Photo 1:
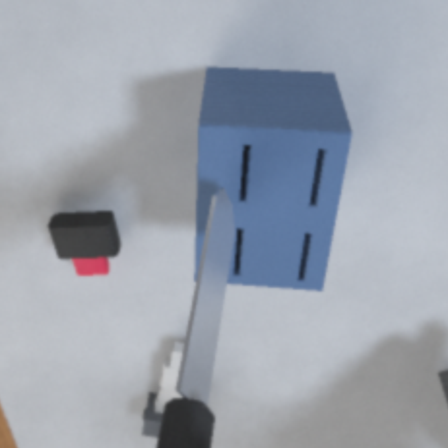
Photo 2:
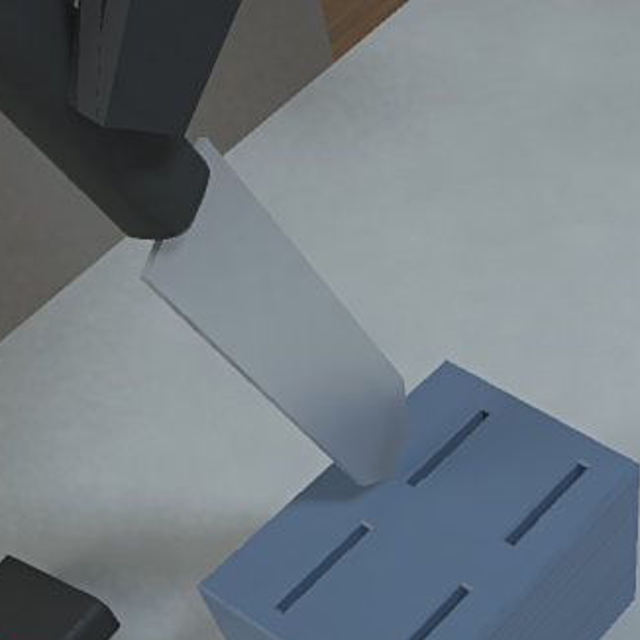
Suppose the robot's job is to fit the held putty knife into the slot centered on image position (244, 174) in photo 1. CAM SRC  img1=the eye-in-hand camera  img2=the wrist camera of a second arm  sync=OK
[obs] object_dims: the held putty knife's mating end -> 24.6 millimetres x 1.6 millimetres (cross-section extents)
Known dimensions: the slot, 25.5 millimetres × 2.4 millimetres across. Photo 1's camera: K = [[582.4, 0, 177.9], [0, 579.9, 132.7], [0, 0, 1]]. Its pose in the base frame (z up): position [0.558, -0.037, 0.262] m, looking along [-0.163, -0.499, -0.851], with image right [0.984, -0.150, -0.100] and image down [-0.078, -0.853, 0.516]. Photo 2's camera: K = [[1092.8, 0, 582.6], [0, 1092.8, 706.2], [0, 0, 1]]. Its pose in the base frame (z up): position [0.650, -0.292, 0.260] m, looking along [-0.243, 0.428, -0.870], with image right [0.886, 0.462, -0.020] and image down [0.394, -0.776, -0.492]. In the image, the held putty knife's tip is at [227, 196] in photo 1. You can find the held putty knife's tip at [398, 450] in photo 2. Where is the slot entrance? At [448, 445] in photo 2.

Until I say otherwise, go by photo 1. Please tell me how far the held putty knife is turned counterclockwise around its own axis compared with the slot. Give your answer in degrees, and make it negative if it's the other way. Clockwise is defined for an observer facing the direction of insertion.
17
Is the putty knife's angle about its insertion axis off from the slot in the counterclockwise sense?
Yes.
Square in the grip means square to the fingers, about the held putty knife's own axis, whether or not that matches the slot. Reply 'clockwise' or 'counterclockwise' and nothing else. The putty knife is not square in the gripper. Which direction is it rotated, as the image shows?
counterclockwise
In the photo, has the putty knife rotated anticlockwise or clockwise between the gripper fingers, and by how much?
It has rotated 20° anticlockwise between the fingers.
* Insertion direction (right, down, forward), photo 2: [0.02, 0.49, 0.87]
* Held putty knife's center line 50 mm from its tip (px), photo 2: [265, 306]
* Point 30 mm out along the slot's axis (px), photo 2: [428, 335]
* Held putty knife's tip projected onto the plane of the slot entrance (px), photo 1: [227, 192]
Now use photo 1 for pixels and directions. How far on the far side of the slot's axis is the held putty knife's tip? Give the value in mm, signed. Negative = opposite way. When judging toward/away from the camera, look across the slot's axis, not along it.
8.6
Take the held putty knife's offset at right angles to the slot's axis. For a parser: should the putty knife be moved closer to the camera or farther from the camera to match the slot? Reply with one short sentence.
It should be moved closer to the camera.
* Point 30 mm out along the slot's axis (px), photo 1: [244, 227]
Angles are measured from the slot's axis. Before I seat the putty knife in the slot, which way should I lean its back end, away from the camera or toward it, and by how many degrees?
Toward the camera, by 20 degrees.
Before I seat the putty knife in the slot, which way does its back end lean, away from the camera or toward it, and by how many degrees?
Away from the camera, by 20 degrees.
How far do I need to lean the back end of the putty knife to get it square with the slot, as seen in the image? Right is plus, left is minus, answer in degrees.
6°
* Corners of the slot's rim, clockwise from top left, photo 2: [405, 480], [481, 407], [490, 412], [413, 485]
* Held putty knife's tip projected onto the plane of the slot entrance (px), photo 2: [401, 458]
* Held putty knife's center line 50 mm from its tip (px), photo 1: [205, 325]
